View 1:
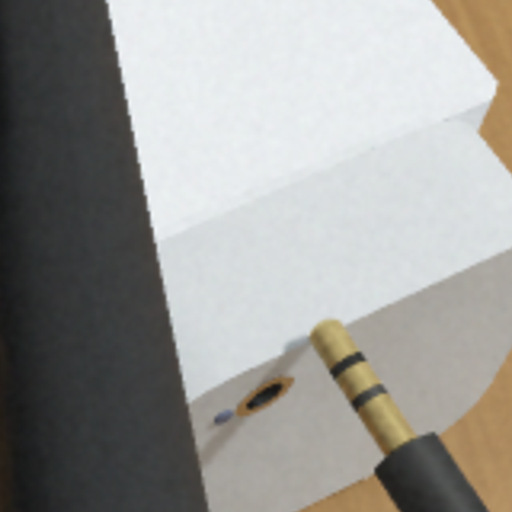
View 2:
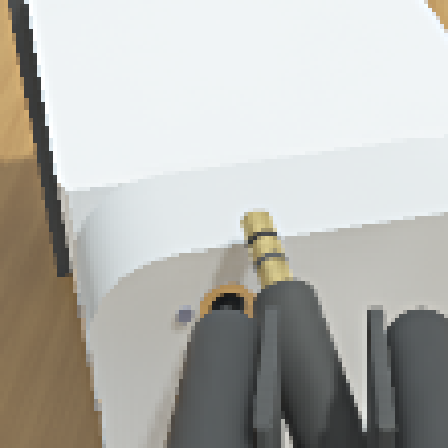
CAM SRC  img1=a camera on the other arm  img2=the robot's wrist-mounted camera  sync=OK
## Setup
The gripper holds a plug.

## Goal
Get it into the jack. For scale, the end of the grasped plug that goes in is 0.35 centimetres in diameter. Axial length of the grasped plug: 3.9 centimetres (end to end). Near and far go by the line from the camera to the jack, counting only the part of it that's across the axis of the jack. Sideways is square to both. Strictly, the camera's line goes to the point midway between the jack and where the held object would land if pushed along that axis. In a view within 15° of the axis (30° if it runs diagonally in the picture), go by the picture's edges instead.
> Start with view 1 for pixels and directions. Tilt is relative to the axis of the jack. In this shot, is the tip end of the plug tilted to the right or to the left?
It's tilted to the right.
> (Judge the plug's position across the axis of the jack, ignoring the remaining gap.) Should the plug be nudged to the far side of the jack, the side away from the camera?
Yes
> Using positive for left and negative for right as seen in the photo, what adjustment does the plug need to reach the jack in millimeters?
+8.3 mm
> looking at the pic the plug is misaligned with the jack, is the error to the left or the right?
to the right
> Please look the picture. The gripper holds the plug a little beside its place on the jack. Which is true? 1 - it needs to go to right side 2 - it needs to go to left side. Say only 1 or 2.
2
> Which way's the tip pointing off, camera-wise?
Toward the camera.
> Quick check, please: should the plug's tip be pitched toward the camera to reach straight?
No
